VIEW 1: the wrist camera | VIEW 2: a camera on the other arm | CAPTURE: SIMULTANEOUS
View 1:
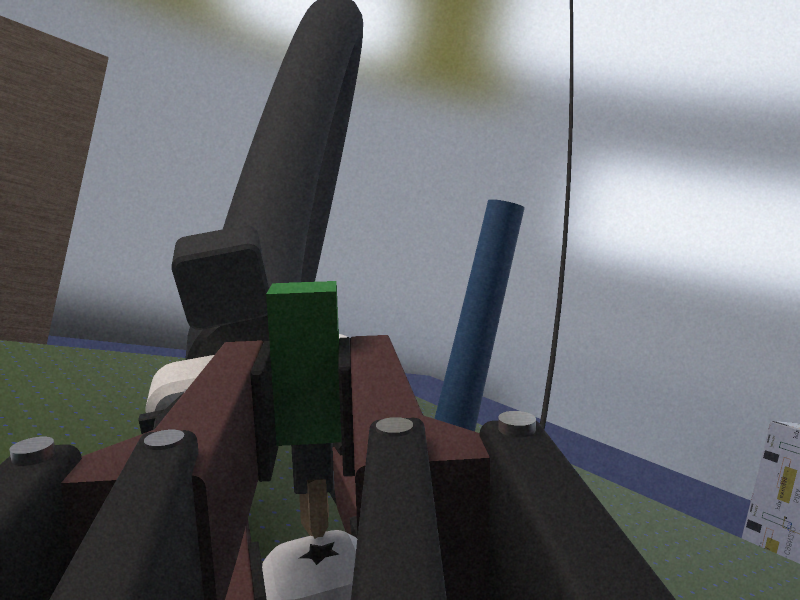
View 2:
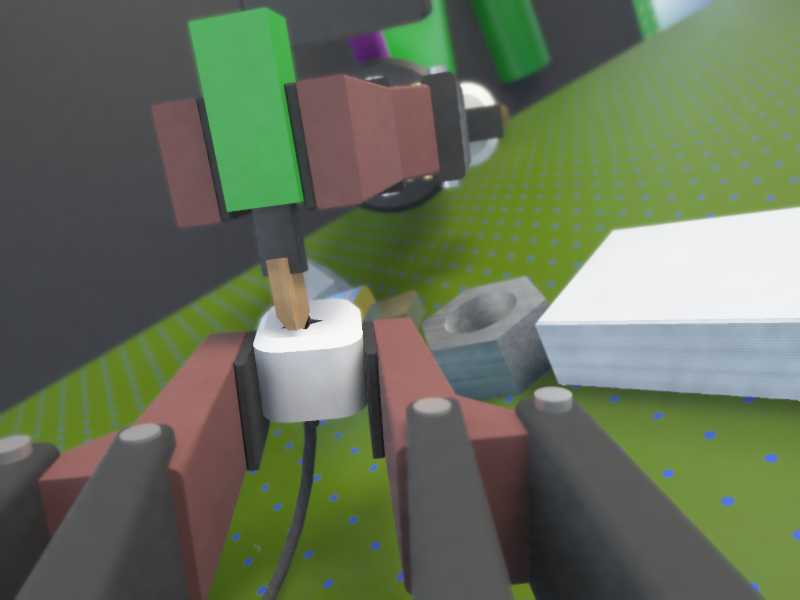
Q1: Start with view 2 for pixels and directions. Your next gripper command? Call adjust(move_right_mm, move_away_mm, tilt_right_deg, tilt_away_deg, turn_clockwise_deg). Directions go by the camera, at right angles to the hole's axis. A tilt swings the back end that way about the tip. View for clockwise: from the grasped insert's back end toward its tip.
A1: adjust(0.9, 5.4, 4, -5, -12)
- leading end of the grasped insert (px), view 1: (317, 535)
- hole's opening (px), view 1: (319, 552)
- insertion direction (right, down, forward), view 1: [0.12, 0.98, 0.16]
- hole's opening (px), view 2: (300, 322)
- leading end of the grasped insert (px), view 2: (296, 328)
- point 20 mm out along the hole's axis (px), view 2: (289, 219)
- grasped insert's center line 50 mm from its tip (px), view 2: (242, 38)
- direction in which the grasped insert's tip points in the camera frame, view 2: [0.14, 0.96, 0.24]
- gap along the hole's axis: 0.8 mm
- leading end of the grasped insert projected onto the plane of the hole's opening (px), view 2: (296, 332)
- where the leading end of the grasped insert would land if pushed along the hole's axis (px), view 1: (317, 538)
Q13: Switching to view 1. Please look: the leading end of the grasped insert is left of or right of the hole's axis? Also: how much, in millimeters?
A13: 0.0 mm
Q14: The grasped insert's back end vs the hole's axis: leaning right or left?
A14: right
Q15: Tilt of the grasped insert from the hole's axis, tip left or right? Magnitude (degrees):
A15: left, 5°
